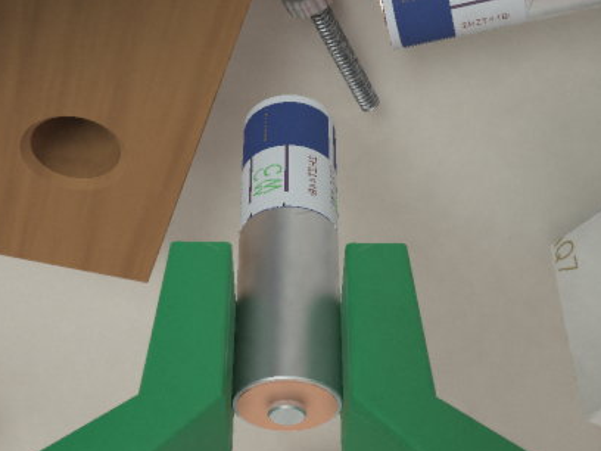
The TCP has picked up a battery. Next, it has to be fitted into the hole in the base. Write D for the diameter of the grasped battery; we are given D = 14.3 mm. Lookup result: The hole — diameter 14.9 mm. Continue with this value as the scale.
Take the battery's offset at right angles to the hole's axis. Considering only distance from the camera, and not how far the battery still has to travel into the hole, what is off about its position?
It is too close to the camera
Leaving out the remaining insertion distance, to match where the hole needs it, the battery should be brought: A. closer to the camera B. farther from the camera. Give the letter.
B
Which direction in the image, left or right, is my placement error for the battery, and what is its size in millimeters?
Right, 33.8 mm
